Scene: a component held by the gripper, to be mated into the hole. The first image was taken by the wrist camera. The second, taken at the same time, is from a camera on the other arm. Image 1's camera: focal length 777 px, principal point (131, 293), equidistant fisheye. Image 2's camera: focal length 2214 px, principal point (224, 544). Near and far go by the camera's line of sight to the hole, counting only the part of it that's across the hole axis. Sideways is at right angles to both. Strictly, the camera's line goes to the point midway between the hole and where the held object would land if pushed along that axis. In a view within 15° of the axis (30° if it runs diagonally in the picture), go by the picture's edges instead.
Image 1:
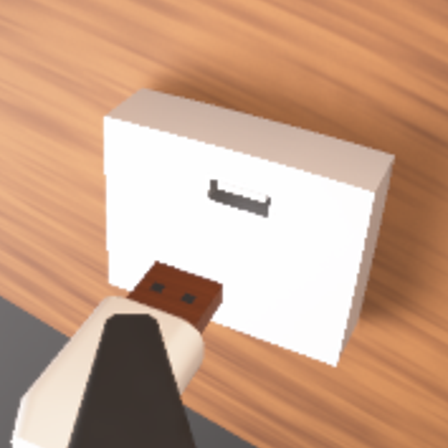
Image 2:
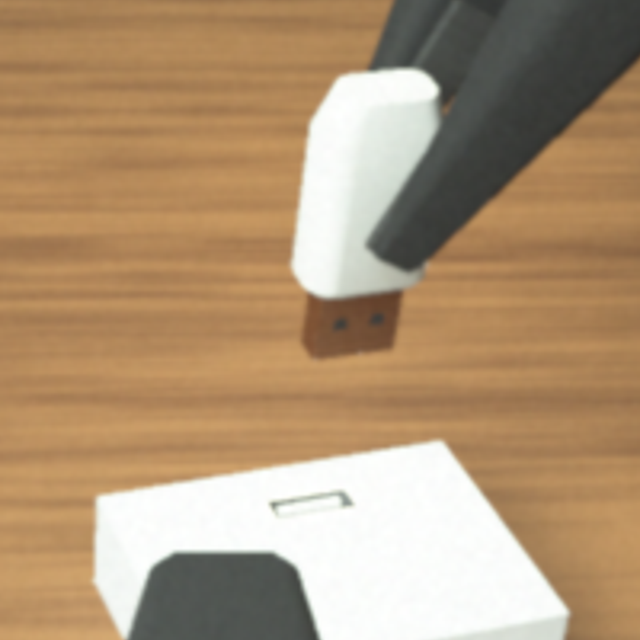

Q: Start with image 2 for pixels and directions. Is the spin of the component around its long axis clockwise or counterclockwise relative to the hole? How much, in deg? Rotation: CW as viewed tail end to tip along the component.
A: 0 deg
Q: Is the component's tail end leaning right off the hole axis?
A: Yes
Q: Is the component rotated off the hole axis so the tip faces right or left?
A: Left
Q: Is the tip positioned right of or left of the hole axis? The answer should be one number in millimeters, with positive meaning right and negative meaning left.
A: 2.5
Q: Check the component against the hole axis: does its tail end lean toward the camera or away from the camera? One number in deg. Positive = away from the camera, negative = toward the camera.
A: -4
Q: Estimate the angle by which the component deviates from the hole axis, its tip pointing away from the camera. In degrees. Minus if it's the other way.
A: 4
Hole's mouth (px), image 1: (238, 198)
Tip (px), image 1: (189, 280)
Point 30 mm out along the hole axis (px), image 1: (162, 289)
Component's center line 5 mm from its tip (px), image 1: (174, 300)
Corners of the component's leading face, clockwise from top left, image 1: (155, 258), (224, 282), (223, 303), (156, 279)
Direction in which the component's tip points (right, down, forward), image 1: [0.49, -0.62, 0.61]
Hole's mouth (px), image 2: (311, 504)
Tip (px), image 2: (347, 346)
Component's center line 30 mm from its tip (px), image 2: (376, 155)
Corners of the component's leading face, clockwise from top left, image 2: (300, 342), (381, 331), (394, 350), (312, 362)
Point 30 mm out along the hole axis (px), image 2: (330, 324)
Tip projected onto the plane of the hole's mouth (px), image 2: (329, 501)
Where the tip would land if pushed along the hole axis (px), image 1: (252, 202)
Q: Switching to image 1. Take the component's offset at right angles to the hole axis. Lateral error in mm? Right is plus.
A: 2.5 mm
